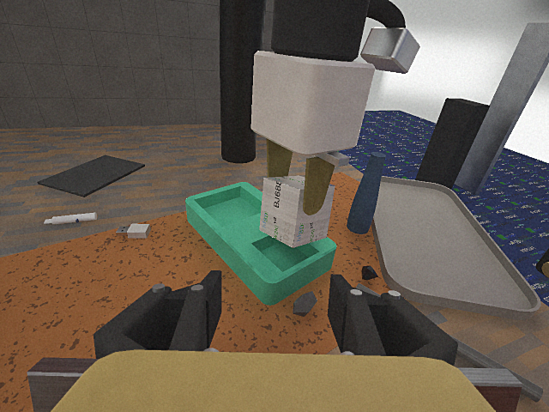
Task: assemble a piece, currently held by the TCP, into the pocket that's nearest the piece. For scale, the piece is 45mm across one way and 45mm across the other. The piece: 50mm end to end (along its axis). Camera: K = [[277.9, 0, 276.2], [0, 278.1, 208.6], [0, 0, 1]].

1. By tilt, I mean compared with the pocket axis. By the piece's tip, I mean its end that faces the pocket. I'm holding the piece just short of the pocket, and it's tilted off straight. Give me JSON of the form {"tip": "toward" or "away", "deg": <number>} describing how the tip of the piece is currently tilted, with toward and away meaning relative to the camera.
{"tip": "toward", "deg": 15}
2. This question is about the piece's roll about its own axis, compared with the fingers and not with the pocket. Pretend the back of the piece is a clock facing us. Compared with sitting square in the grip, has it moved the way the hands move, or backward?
It has moved backward, 4°.
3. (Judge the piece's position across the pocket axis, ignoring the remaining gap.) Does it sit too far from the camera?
Yes.
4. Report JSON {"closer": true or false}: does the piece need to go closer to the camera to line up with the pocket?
{"closer": true}
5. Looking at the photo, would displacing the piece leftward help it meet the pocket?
Yes
